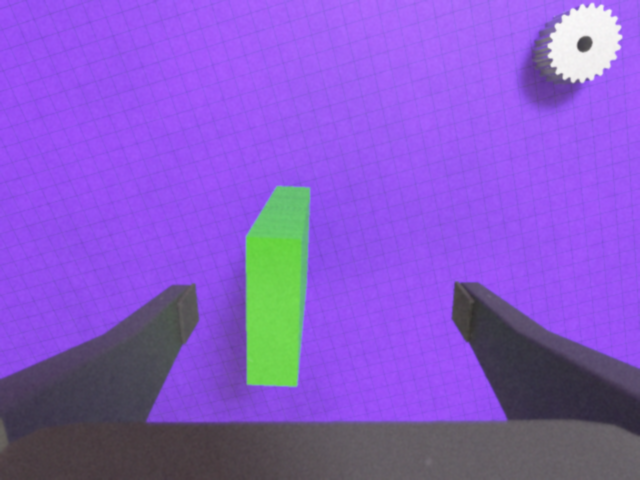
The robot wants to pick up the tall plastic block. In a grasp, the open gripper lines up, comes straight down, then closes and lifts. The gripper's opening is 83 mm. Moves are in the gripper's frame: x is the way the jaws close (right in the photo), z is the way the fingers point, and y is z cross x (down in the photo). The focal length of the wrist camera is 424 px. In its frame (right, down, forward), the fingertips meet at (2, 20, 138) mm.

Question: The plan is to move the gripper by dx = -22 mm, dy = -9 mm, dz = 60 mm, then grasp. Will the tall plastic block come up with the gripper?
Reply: Yes
